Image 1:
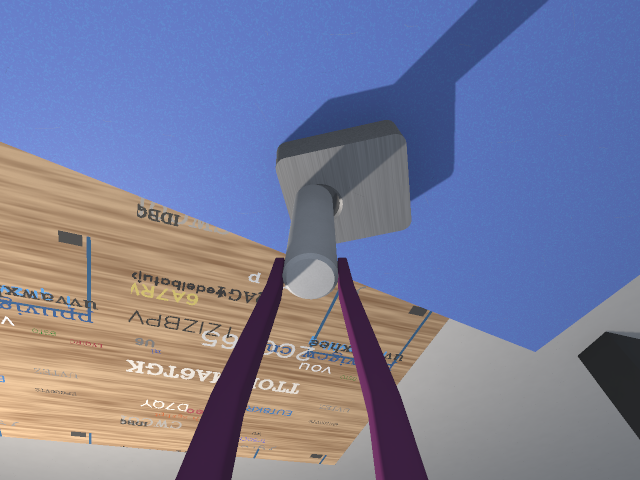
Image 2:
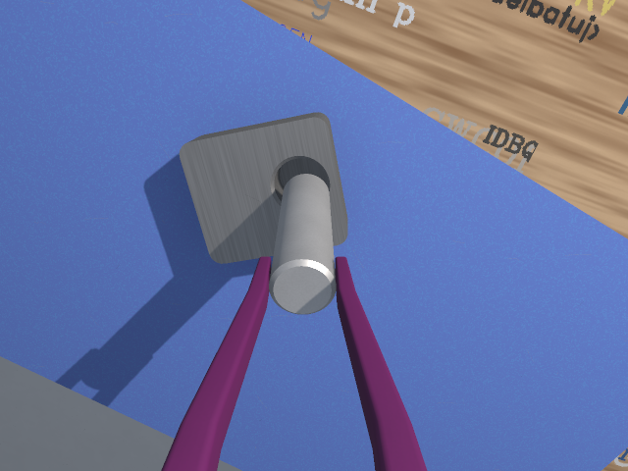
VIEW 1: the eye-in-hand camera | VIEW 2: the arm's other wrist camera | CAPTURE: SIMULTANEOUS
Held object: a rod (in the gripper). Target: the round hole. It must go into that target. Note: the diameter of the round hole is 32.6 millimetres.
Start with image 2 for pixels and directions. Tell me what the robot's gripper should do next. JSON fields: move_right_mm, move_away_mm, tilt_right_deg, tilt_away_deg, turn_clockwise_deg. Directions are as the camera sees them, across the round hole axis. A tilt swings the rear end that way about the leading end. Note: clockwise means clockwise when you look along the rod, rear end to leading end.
{"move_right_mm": -5.2, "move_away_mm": -3.4, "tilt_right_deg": -6, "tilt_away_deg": -6, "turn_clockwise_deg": 0}

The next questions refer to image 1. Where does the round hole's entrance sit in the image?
[318, 205]

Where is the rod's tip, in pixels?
[313, 201]

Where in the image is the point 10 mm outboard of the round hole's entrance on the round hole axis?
[319, 212]

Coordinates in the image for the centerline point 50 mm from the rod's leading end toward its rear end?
[312, 232]

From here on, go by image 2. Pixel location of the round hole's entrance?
[300, 185]

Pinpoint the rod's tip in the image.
[306, 194]

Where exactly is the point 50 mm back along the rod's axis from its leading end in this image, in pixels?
[304, 233]

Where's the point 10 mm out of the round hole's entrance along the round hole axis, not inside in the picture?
[298, 190]

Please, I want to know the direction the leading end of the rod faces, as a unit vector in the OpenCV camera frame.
[0.00, -0.48, 0.88]

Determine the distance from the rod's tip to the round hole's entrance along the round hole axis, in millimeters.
2 mm

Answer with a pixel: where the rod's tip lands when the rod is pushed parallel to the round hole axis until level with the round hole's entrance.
[306, 193]

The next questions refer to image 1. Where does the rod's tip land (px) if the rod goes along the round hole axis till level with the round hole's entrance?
[313, 200]

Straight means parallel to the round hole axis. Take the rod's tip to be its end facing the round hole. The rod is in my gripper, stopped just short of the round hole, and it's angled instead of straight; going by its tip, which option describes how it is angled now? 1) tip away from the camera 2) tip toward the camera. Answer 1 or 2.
1
